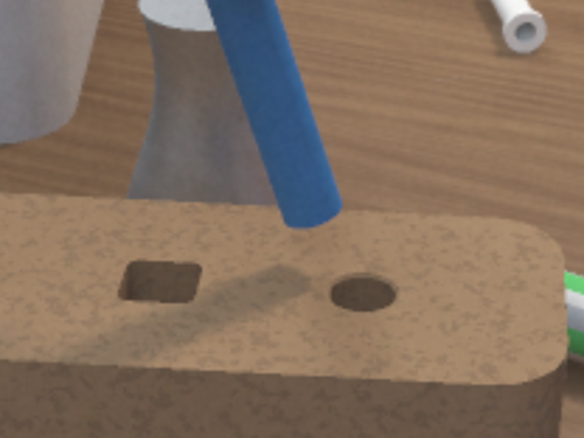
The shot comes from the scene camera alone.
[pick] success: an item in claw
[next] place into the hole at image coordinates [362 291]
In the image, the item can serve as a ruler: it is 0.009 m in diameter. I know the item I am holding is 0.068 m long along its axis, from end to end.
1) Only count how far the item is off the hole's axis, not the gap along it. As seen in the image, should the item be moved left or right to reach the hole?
Right

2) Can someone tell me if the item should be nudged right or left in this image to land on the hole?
It should be nudged right.

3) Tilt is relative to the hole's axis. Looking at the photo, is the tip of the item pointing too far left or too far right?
It's pointing too far right.

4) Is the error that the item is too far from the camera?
Yes

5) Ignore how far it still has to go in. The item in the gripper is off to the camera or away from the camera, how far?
Away from the camera, 7.8 mm.
